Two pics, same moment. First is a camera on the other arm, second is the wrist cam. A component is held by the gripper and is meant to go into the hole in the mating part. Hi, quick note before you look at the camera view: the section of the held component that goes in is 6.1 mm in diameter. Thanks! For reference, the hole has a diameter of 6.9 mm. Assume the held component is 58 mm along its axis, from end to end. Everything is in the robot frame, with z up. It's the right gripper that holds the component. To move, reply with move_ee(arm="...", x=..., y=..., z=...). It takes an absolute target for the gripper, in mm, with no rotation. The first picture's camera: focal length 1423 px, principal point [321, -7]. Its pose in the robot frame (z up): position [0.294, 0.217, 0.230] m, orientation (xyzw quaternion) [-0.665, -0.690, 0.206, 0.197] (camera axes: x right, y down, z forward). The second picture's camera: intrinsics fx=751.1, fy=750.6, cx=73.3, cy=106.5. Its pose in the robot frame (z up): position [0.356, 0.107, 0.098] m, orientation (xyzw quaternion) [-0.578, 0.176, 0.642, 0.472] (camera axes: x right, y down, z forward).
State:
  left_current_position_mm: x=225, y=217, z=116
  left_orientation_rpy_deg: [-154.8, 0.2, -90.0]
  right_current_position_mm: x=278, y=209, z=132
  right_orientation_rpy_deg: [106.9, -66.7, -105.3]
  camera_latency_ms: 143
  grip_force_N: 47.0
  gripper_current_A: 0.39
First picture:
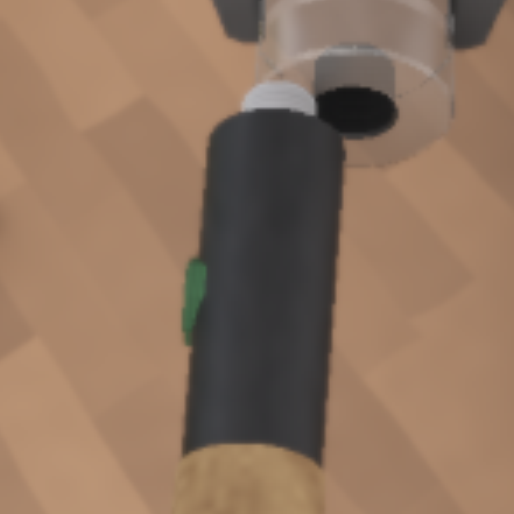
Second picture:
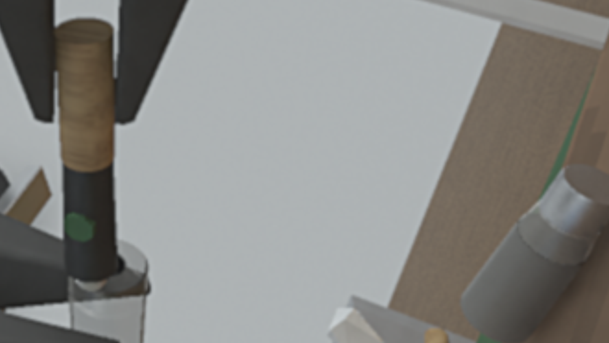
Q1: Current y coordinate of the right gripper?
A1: 209

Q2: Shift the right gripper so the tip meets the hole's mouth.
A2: move_ee(arm="right", x=278, y=215, z=131)
